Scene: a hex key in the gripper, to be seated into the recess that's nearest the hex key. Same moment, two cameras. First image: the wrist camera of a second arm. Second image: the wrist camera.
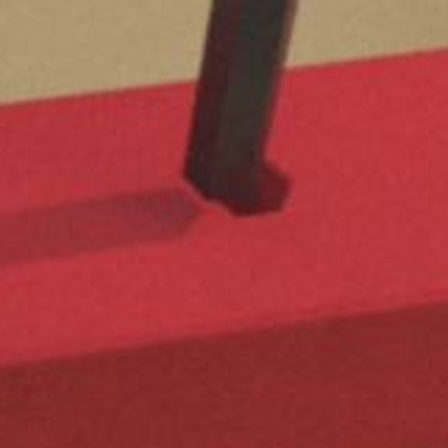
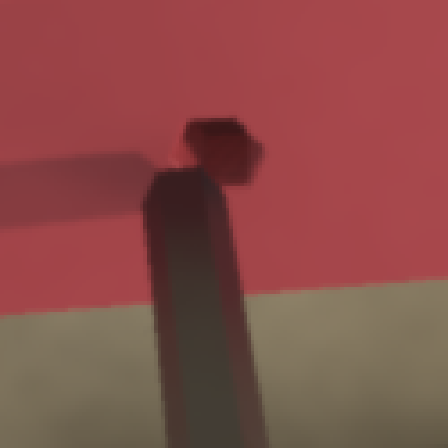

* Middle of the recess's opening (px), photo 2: (217, 155)
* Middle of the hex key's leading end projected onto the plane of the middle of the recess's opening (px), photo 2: (185, 176)
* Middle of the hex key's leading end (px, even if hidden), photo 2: (183, 196)
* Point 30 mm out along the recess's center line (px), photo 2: (198, 383)

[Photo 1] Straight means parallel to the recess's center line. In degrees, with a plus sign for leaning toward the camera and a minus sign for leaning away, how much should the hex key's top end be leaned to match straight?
+2°

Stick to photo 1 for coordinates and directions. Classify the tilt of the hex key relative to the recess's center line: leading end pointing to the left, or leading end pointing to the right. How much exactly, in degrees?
8° left

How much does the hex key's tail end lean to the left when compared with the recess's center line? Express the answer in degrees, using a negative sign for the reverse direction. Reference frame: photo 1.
-8
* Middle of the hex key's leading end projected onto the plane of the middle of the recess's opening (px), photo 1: (220, 204)

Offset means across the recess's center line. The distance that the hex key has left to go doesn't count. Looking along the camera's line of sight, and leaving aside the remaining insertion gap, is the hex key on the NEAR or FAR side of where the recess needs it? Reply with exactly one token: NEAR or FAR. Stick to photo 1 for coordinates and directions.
NEAR

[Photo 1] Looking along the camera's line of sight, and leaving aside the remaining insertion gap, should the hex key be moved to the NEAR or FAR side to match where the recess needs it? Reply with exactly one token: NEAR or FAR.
FAR
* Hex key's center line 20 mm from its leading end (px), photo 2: (203, 338)
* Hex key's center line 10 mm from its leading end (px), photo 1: (236, 95)
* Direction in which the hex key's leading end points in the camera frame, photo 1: [-0.12, 0.73, 0.67]
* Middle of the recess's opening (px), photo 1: (249, 185)
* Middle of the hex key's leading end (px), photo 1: (220, 180)

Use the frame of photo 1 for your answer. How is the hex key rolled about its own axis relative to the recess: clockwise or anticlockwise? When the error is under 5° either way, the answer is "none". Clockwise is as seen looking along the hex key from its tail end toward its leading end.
none

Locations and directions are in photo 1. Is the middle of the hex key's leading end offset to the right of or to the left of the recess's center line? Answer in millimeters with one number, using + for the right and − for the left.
-2.7

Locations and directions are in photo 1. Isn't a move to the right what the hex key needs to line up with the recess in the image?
Yes

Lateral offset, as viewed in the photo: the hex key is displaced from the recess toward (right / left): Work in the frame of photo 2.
Left

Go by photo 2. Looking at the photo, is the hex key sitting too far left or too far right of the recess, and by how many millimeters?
Too far left, 2.6 mm

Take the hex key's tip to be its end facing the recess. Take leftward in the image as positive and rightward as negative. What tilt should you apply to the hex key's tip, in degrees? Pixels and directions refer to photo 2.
-8°
